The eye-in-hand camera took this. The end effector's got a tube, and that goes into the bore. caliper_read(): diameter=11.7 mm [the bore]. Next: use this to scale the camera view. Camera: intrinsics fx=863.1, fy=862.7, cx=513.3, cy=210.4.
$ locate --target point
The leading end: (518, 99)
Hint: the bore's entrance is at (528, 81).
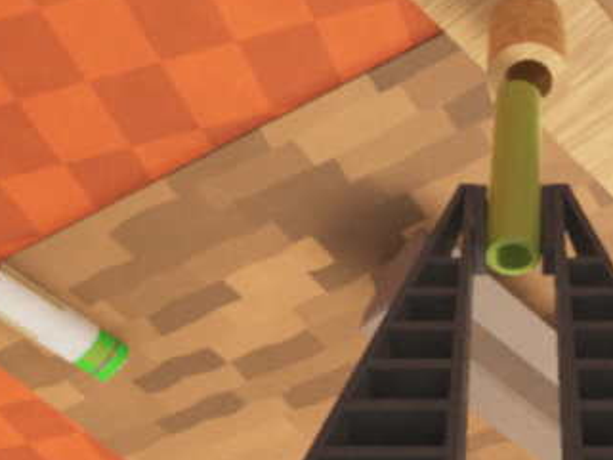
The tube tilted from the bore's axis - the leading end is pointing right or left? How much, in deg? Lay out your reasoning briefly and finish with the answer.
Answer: Leading end at (518, 99)
30 mm back along its center line: (514, 189)
If it were straight, that would be at (518, 175)
The difference has a component of 4.0 px left
At about 4.93 px/mm, that's 4.0 / 4.93 = 0.8 mm
Its rear end leans asin(0.8 / 30) = 2° that way, so its leading end points right
Answer: right, 2°

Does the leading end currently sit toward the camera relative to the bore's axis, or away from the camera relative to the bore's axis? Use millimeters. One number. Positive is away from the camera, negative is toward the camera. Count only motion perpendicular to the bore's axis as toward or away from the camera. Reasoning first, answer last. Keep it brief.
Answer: Leading end at (518, 99), bore at (528, 81)
Gap along the axis ≈ 6.9 mm
Pushed straight in, it lands at (517, 84)
Its miss has a component of 2.8 px away from the camera
Scale that way ≈ 3.74 px/mm
Offset = 2.8 / 3.74 = 0.7 mm
Answer: 0.7

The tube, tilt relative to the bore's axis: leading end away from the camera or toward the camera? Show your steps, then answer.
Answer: Leading end at (518, 99)
30 mm back along its center line: (514, 189)
If it were straight, that would be at (518, 175)
The difference has a component of 14.0 px away from the camera
At about 3.97 px/mm, that's 14.0 / 3.97 = 3.5 mm
Its rear end leans asin(3.5 / 30) = 7° that way, so its leading end points toward the camera
Answer: toward

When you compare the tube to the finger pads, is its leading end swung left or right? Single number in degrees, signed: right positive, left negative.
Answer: 1
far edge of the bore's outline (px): (528, 102)
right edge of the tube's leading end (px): (541, 99)
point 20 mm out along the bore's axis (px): (529, 127)
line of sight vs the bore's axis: 30°
